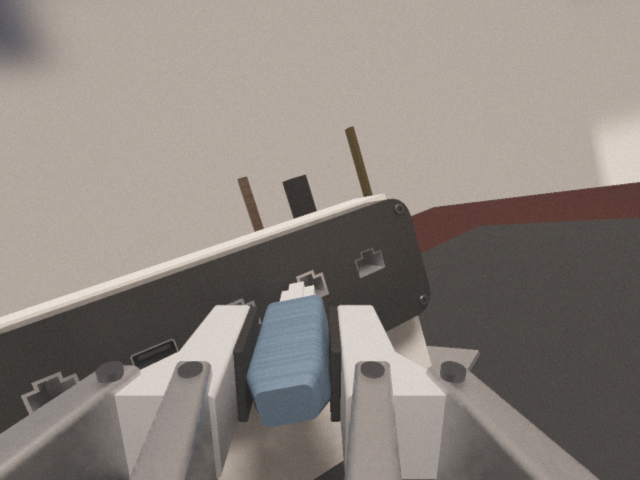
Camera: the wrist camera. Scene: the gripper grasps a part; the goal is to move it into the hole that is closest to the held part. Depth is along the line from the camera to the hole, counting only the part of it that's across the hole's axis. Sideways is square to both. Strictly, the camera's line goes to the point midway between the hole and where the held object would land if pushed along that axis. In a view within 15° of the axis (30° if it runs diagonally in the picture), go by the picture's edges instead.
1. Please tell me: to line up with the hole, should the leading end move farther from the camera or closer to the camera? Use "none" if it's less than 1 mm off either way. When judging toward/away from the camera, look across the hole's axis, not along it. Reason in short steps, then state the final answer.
Leading end at (300, 296), hole at (309, 289)
Gap along the axis ≈ 4.0 mm
Pushed straight in, it lands at (296, 294)
Its miss has a component of 10.8 px closer to the camera
Scale that way ≈ 2.47 px/mm
Offset = 10.8 / 2.47 = 4.4 mm
Answer: Farther

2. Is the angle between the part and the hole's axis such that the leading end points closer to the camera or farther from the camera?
Farther

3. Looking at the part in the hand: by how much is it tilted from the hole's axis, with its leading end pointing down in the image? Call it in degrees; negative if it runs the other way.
-24
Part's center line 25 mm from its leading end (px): (295, 333)
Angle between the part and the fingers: 0°
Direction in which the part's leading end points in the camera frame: [0.00, -0.28, 0.96]
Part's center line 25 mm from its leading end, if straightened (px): (329, 309)
